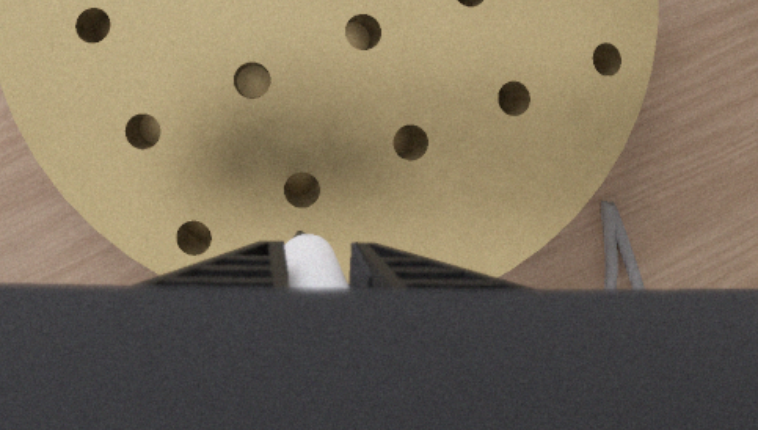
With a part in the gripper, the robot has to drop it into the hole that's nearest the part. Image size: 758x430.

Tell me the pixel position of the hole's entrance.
[301, 190]
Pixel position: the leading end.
[299, 234]
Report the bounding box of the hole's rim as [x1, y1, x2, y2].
[283, 172, 320, 208]
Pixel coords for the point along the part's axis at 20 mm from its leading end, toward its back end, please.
[305, 255]
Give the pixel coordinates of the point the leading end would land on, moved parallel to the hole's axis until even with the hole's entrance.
[293, 208]
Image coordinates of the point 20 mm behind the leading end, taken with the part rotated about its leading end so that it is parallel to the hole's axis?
[303, 253]
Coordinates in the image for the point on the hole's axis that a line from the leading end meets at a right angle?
[309, 212]
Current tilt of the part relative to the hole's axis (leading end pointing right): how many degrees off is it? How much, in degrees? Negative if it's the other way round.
-1.1
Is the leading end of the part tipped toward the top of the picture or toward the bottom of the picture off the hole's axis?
up
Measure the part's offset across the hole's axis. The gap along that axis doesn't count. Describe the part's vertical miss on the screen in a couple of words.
Too far down
